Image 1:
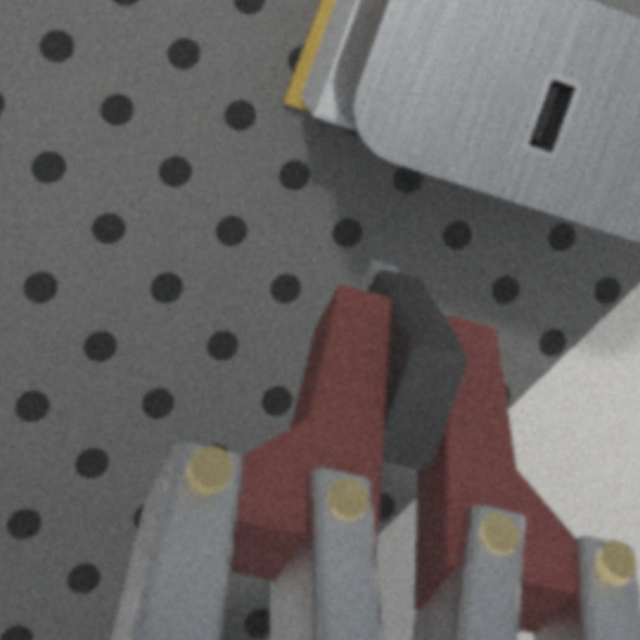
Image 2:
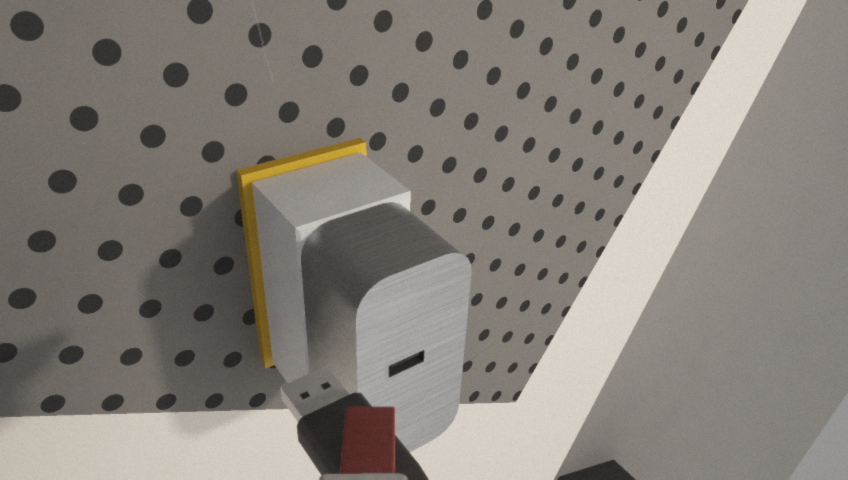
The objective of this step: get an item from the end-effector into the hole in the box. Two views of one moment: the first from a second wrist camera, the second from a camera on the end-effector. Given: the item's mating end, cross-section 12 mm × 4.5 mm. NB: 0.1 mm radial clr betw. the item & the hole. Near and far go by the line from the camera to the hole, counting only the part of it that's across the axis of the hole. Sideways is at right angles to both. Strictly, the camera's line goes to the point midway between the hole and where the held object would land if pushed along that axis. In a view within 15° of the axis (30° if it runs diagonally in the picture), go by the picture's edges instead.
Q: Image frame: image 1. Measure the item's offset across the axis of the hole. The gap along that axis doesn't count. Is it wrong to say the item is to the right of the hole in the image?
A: Yes
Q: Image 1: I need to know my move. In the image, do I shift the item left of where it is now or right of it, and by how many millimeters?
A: Right of it, 33 mm
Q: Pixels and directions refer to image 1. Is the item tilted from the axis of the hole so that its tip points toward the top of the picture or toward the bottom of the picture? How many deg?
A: 0°
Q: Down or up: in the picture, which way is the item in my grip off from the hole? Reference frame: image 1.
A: down
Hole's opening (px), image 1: [552, 115]
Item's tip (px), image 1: [371, 299]
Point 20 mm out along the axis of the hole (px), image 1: [592, 135]
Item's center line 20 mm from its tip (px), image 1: [392, 344]
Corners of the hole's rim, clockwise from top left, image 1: [551, 78], [576, 87], [552, 153], [527, 145]
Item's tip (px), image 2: [304, 382]
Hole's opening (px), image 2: [406, 363]
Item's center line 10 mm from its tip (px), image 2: [325, 409]
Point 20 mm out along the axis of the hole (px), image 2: [448, 408]
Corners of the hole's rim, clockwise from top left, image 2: [388, 365], [424, 349], [424, 361], [388, 378]
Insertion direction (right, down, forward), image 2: [-0.57, -0.48, 0.67]
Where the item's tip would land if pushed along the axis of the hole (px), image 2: [284, 354]
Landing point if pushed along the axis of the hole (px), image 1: [361, 278]
